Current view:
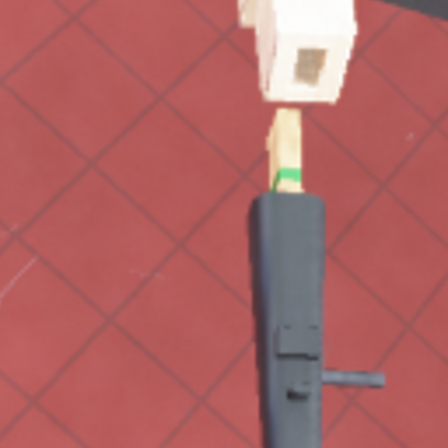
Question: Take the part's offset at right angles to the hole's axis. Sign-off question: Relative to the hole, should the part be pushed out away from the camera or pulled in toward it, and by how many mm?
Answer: In toward the camera, 4.0 mm
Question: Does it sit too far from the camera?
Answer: Yes.
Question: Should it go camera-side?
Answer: Yes.
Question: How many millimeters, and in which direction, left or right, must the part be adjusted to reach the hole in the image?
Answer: 3.3 mm, right
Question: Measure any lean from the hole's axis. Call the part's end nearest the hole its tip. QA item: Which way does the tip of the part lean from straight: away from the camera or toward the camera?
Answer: The tip leans 6° toward the camera.
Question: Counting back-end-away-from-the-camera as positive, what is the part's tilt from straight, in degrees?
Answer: 6 degrees
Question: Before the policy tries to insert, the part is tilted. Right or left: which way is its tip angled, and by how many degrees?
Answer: Right, 4 degrees
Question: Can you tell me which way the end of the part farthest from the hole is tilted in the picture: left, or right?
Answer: Left
